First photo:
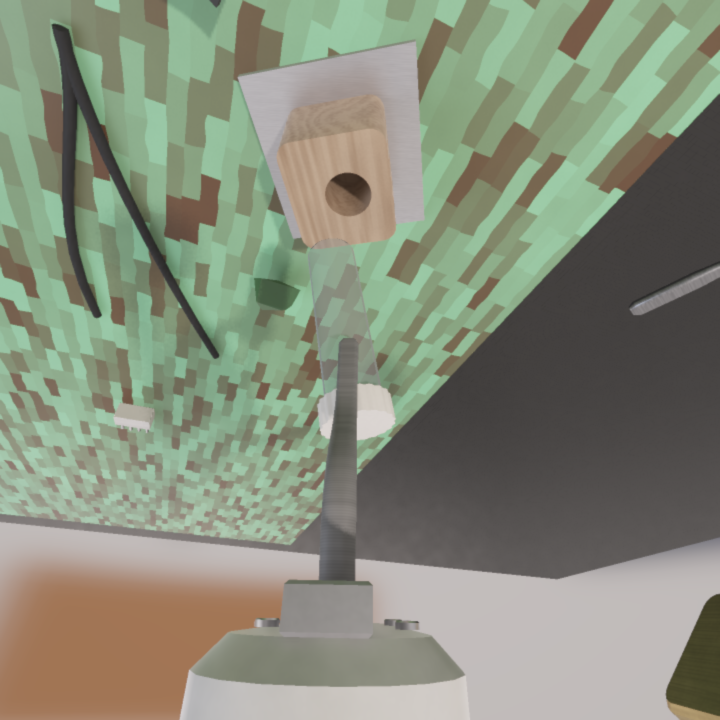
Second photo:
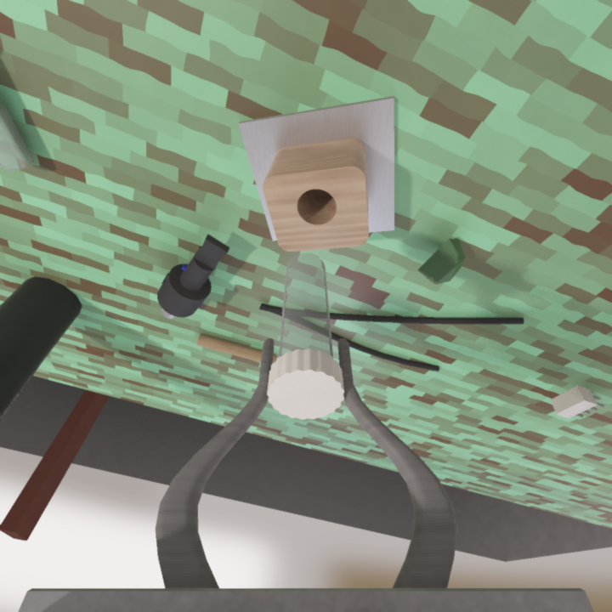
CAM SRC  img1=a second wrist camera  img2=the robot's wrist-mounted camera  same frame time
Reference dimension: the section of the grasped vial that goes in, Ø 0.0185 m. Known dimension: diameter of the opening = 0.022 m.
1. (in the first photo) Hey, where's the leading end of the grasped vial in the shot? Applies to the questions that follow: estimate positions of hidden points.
(330,254)

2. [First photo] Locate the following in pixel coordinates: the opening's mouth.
(348,195)

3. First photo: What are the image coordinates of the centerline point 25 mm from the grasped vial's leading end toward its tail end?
(338,302)

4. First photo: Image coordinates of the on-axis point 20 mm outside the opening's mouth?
(347,219)

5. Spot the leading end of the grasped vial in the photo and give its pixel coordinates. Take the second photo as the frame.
(305,269)

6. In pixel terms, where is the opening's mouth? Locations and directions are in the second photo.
(316,207)

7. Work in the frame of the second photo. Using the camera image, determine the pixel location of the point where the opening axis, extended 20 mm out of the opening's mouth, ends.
(313,227)

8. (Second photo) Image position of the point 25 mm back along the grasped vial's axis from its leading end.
(305,300)

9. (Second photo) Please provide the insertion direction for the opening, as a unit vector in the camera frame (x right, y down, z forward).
[0.11, -0.71, 0.69]

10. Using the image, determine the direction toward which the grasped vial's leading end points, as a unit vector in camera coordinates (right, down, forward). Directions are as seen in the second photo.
[0.00, -0.60, 0.80]

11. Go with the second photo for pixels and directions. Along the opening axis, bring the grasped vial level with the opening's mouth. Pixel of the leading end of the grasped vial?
(315,216)

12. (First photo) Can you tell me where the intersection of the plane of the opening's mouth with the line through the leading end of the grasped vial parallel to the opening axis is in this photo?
(336,193)

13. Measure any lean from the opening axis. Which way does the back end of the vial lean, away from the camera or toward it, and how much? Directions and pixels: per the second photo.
Toward the camera, 10.0 degrees.

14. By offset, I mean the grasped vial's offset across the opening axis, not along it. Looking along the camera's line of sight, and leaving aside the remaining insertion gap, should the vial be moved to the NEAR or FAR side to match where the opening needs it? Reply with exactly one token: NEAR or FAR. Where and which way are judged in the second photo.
NEAR

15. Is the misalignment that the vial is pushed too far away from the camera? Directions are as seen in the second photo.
Yes

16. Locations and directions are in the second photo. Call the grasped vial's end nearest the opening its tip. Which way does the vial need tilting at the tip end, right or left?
Right

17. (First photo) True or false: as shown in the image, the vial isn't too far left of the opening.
False
